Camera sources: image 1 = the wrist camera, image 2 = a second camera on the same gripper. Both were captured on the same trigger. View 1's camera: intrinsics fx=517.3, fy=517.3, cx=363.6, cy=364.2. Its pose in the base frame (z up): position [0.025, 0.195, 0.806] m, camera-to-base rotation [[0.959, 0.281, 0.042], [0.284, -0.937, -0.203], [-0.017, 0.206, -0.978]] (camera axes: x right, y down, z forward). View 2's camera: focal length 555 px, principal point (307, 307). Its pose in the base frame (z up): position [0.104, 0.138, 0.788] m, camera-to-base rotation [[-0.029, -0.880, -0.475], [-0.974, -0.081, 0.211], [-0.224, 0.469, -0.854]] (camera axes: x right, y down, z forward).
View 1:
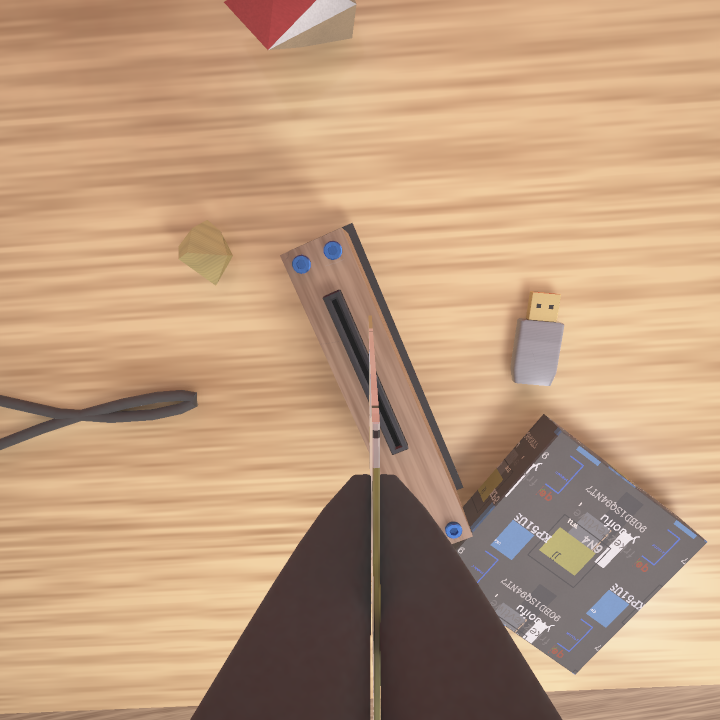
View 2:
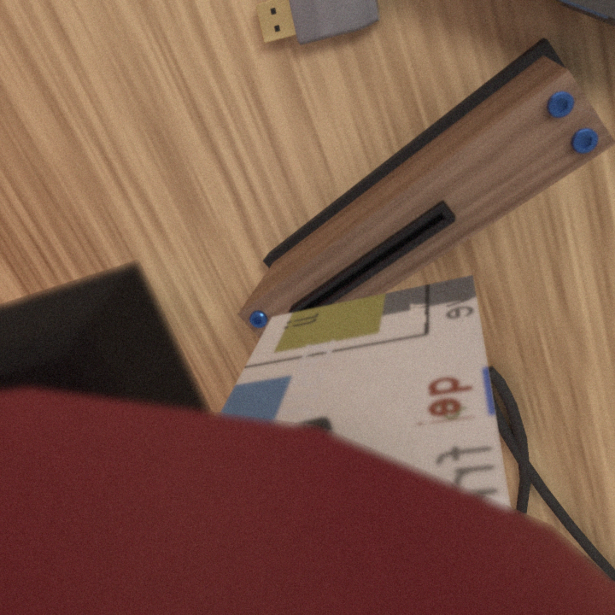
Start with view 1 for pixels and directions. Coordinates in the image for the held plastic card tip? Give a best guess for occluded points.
(370, 407)

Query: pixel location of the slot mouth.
(366, 375)

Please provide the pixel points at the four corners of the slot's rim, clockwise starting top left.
(332, 302), (336, 300), (399, 444), (395, 446)

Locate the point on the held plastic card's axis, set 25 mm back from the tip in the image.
(371, 439)

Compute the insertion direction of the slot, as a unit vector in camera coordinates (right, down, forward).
[0.02, -0.21, 0.98]

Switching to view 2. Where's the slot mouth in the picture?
(365, 270)

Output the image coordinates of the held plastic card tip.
(367, 298)

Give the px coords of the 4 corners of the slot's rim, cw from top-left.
(299, 312), (438, 216), (442, 221), (302, 316)

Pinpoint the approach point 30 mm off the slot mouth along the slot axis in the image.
(349, 318)

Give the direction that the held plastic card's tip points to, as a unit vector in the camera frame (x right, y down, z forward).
[0.20, -0.45, 0.87]

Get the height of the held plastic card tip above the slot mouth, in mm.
23

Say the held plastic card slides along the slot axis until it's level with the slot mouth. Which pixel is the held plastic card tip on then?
(377, 262)

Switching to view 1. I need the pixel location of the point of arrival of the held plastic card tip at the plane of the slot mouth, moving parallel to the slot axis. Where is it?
(371, 387)

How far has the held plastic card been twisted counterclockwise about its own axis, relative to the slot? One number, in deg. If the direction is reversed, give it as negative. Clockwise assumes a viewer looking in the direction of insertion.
-22.7

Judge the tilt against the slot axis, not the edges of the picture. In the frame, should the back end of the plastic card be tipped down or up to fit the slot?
up

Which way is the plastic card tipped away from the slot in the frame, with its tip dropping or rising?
rising

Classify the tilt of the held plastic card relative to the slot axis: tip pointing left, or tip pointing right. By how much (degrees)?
0.8° left

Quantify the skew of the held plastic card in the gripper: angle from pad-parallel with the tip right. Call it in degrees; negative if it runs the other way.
-0.8

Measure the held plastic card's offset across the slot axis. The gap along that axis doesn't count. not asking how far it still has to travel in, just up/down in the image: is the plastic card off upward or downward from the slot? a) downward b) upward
a

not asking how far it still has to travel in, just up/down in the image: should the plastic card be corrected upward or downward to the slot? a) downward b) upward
b

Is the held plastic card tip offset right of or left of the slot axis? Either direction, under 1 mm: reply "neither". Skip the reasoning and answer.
right

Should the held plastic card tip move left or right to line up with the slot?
left

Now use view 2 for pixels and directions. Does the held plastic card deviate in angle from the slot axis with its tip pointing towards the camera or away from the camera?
away

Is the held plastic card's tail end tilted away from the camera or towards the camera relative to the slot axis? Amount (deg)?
1.7° towards

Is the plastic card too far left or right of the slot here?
right

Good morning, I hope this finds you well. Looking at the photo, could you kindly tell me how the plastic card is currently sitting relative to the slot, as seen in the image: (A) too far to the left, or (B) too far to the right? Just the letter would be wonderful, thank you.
B
